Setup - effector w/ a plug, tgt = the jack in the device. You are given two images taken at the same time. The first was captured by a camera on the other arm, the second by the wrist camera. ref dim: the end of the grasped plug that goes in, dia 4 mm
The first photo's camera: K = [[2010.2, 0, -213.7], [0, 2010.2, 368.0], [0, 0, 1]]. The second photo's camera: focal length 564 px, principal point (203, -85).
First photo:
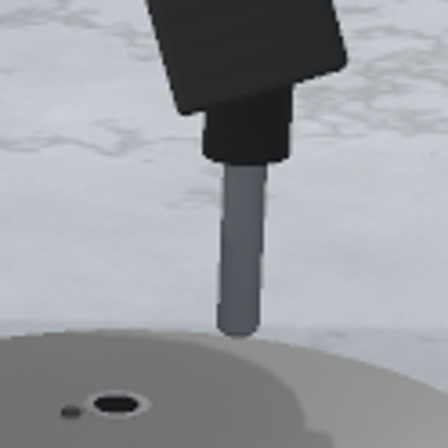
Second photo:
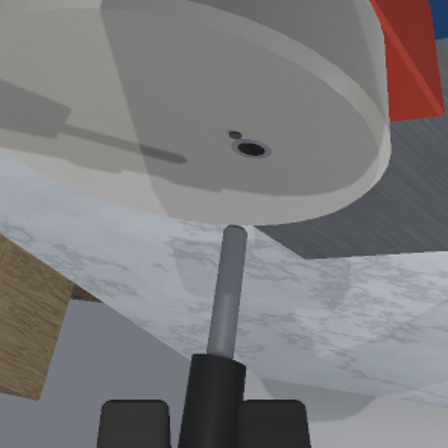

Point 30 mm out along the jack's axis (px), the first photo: (122, 113)
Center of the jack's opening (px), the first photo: (116, 404)
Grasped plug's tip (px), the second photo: (236, 228)
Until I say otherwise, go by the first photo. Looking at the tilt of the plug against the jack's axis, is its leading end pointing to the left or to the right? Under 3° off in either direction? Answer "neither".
neither
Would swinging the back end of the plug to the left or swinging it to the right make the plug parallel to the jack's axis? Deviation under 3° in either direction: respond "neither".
neither
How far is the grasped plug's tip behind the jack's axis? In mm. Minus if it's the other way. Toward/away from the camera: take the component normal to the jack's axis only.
-0.9
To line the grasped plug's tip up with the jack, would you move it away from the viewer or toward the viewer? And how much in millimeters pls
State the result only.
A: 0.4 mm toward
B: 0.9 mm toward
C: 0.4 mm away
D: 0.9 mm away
D
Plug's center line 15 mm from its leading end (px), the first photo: (244, 184)
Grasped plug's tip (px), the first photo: (237, 332)
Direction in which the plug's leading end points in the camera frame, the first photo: [0.04, 0.92, 0.39]
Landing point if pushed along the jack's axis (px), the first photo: (233, 412)
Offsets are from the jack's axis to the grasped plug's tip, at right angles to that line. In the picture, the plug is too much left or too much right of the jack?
Too much right
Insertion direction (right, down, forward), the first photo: [0.04, 0.92, 0.39]
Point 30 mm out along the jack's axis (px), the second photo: (223, 380)
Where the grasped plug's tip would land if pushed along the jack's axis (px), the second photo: (242, 176)
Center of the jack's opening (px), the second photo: (251, 149)
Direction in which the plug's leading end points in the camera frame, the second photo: [0.18, -0.67, 0.72]
